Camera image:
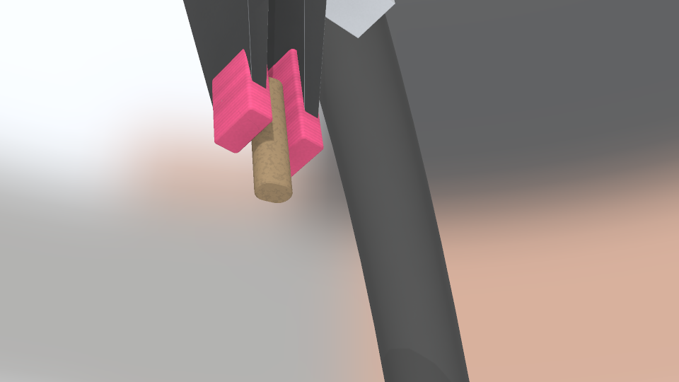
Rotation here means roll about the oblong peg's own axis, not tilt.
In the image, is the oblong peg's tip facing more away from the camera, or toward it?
toward

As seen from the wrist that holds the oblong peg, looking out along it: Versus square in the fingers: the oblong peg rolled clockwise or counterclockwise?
clockwise
